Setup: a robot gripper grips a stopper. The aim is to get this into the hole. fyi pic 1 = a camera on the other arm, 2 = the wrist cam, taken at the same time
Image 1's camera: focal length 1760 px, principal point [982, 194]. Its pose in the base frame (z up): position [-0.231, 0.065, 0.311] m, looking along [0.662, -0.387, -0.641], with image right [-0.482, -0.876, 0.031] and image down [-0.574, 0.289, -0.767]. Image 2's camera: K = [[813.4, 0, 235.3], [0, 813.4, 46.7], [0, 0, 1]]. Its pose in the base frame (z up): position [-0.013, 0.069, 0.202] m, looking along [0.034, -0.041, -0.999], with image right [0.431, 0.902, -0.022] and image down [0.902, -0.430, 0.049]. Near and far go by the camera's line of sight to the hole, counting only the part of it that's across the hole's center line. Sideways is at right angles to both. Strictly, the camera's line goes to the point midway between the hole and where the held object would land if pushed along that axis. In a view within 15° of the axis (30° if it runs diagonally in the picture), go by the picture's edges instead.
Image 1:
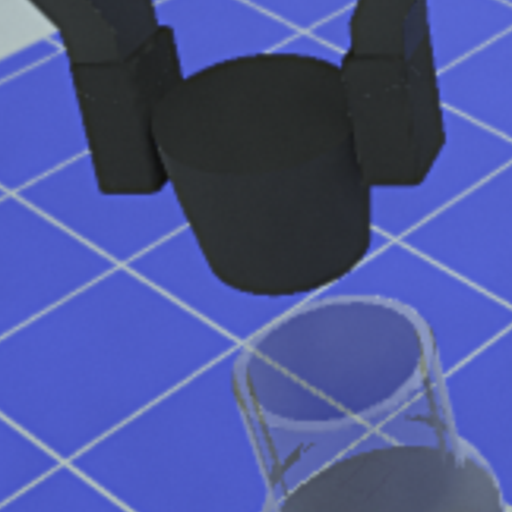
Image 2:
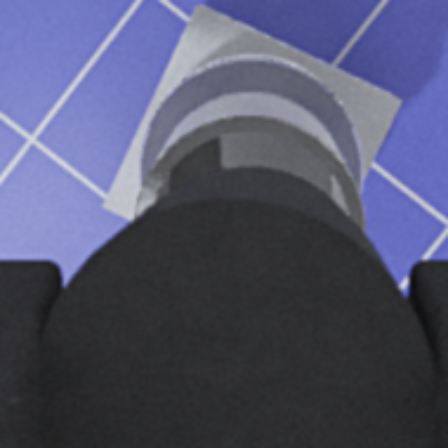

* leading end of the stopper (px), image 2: [251, 282]
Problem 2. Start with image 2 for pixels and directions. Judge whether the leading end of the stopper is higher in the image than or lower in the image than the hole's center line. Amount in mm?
higher, 3 mm
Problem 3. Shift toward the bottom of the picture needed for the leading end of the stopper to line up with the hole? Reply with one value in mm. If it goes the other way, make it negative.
+3
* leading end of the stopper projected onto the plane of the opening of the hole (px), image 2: [252, 212]
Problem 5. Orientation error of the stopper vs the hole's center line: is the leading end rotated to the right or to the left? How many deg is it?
right, 3°
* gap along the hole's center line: 31 mm
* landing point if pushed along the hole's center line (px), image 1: [328, 371]
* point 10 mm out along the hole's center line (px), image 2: [249, 251]
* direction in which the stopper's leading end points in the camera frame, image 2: [0.07, -0.04, 1.00]
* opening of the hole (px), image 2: [249, 231]
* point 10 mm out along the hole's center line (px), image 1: [322, 319]
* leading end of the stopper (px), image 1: [290, 242]
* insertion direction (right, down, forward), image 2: [0.02, -0.05, 1.00]
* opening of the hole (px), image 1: [334, 359]
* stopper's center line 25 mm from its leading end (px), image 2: [234, 382]
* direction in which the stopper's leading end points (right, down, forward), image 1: [-0.08, 0.76, 0.65]
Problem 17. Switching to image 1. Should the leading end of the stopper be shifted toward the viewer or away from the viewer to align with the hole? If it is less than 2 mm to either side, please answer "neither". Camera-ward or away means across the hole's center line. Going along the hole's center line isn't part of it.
away
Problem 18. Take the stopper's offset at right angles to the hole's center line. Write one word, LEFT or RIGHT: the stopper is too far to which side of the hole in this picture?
LEFT
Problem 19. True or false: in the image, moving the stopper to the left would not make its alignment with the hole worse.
False
